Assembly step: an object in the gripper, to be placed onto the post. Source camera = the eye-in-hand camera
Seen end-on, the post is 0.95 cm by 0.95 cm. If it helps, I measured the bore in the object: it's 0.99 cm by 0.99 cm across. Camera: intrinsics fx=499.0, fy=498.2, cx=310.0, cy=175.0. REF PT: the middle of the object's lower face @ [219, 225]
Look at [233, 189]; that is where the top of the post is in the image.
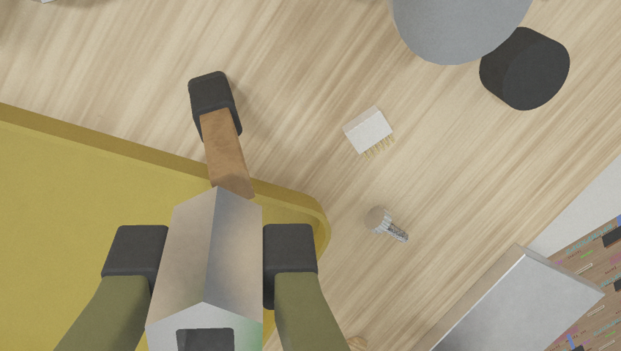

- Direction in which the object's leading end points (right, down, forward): [-0.08, -0.54, 0.84]
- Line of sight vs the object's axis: 39 degrees
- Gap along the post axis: 12.6 mm
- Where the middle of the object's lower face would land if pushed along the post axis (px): [214, 194]
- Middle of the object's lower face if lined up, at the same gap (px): [239, 218]
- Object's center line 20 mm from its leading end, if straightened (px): [230, 286]

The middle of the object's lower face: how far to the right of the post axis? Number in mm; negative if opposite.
-4.9

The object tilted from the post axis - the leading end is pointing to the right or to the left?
Right

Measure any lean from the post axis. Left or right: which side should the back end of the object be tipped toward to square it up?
Right

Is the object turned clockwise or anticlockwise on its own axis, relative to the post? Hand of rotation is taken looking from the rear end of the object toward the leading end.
Clockwise

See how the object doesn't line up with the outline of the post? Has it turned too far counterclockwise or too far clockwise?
clockwise

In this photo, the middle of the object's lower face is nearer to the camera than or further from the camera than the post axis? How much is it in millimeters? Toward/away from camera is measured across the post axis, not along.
Further, 0.7 mm

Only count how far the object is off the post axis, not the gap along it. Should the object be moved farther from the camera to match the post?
No

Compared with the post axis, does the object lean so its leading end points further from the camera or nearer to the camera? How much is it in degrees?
Further, 1 degree
